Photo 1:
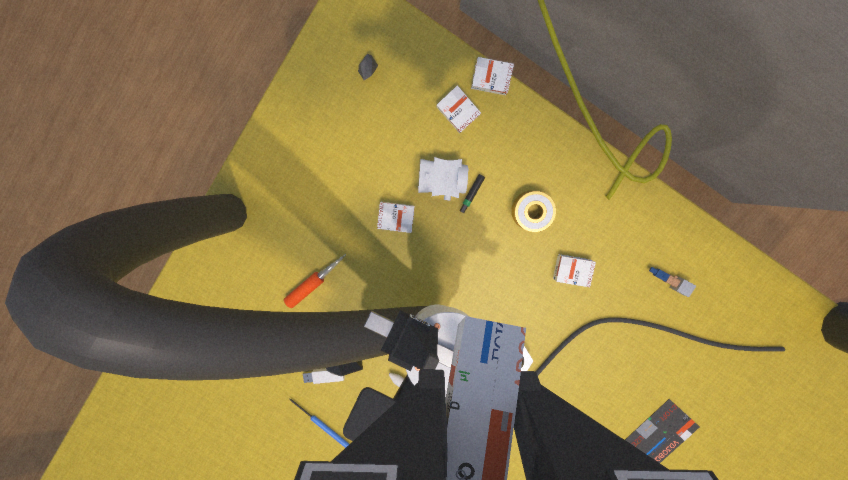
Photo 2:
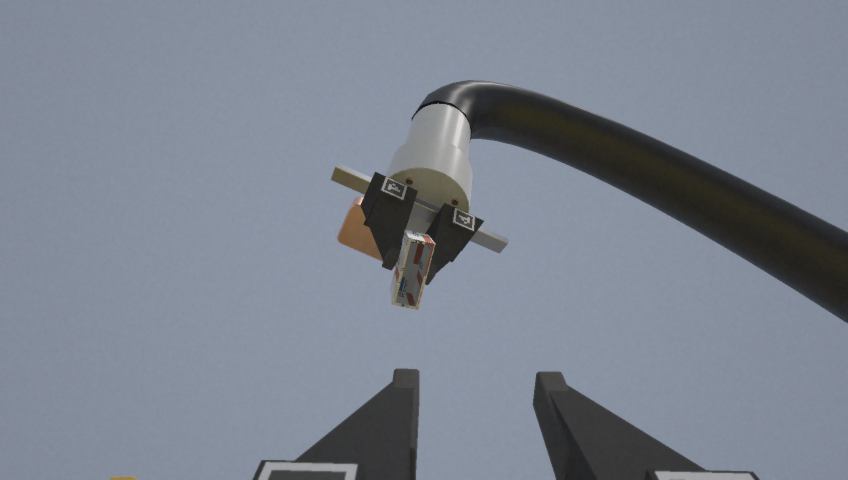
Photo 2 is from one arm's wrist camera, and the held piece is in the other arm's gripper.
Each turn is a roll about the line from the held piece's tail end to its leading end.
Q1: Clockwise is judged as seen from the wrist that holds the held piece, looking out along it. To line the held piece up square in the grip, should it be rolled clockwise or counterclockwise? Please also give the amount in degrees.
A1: 9.9° counterclockwise

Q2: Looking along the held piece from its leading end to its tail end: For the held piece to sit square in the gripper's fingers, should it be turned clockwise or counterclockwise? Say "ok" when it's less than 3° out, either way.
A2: clockwise

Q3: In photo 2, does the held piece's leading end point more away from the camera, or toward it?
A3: toward
